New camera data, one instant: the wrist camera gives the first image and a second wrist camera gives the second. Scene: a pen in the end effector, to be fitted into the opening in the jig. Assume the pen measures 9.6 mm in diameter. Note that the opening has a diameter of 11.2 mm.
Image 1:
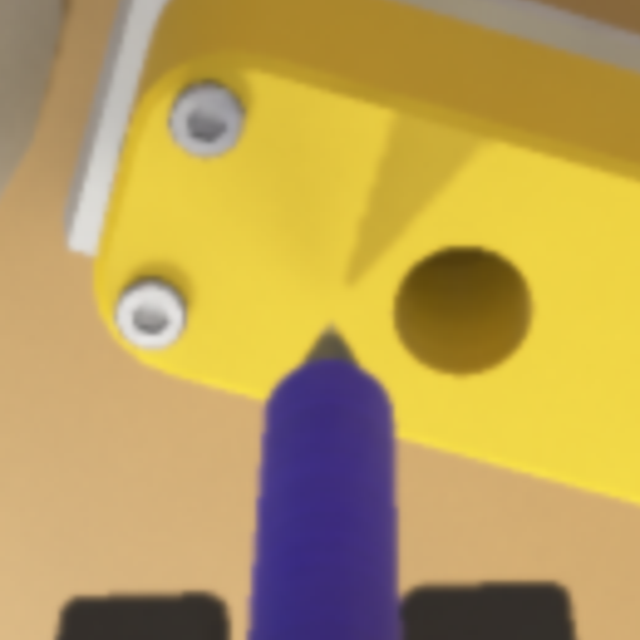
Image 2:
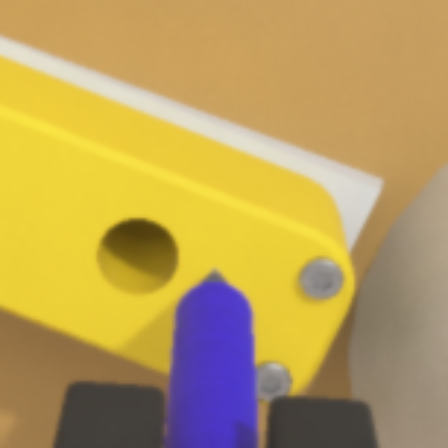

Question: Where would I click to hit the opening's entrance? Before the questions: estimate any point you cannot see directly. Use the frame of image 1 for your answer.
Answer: (462, 311)
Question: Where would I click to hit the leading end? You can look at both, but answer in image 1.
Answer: (331, 328)
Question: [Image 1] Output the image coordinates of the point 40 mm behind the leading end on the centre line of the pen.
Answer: (325, 574)
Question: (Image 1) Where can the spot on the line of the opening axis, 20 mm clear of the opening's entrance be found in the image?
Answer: (472, 419)
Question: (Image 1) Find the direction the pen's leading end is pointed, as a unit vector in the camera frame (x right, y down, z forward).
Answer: [0.03, -0.50, 0.86]
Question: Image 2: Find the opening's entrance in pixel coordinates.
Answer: (137, 256)
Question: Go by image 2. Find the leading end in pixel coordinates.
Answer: (214, 271)
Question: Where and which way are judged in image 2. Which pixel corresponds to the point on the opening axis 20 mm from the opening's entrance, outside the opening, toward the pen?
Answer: (129, 310)
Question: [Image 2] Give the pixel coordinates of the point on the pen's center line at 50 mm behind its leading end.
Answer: (211, 437)
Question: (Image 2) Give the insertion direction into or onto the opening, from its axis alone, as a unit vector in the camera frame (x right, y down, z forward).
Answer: [0.12, -0.37, 0.92]
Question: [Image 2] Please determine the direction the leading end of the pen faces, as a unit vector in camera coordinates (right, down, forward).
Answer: [0.12, -0.37, 0.92]
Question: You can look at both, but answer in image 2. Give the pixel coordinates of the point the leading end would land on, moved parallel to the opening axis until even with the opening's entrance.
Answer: (214, 263)
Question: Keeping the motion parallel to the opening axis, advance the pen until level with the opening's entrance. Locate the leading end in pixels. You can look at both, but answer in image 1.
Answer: (331, 313)
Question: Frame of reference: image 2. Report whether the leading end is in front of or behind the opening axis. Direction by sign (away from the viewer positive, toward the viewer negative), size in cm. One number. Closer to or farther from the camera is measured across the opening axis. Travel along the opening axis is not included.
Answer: 0.00
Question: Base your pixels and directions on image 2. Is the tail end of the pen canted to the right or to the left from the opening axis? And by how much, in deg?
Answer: 0 degrees
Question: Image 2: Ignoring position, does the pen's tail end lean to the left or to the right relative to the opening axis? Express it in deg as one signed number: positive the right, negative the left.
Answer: 0
